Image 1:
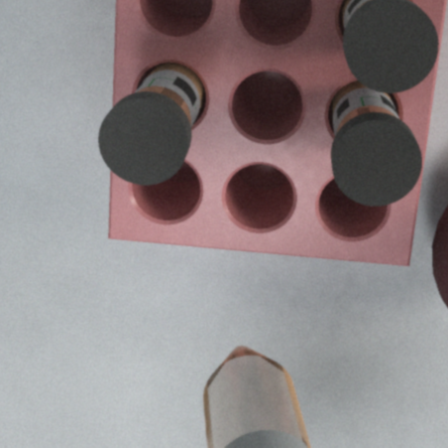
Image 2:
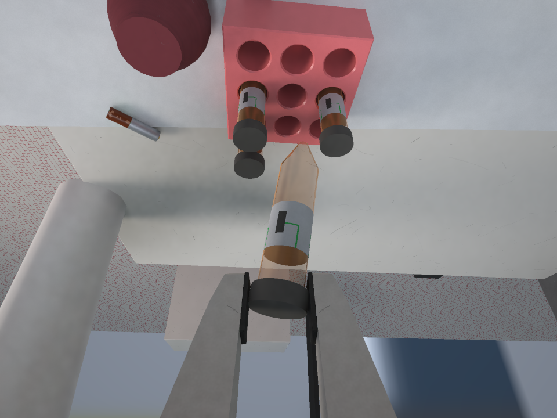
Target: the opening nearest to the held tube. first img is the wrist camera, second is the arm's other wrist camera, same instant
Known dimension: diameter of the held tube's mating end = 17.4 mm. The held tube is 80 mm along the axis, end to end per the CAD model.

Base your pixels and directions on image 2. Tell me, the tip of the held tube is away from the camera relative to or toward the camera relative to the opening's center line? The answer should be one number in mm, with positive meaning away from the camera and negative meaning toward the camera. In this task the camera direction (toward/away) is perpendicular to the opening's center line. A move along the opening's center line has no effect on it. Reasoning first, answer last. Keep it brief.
Image 2: tip at [303, 144], opening at [297, 60]
Image 1: tip at [241, 354], opening at [259, 198]
Let g be the gap along the axis, d the offset away from image 2's camera, and s the offset to the right in image 2
s ≈ 0.7 mm
In image 2 it looks 36.7 mm out along the axis: 0.53 g + 0.85 d = 36.7
In image 1 it looks 32.2 mm out along the axis: 0.34 g - 0.91 d + 0.22 s = 32.2
Solving: g = 78.6 mm, d = -5.8 mm
=> -5.8

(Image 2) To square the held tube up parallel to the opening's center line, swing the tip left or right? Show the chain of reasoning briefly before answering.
Tip at [303, 144]
50 mm back along its center line: [288, 235]
If it were straight, that would be at [308, 236]
The difference has a component of 19.9 px left
At about 2.54 px/mm, that's 19.9 / 2.54 = 7.8 mm
Its rear end leans asin(7.8 / 50) = 9° that way, so its tip points right
=> Left

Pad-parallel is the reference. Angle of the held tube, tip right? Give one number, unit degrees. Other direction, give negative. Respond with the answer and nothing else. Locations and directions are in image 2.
9

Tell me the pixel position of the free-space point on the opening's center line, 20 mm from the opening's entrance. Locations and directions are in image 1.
[255, 223]

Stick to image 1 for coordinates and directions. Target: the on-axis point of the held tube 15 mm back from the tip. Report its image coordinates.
[248, 394]

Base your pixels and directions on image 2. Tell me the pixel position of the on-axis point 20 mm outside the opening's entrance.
[298, 80]

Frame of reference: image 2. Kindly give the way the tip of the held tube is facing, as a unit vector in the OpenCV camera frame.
[0.16, -0.83, 0.54]

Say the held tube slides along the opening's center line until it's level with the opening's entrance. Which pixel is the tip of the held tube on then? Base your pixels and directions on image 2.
[297, 52]

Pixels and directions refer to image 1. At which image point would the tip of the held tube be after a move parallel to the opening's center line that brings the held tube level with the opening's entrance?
[259, 216]
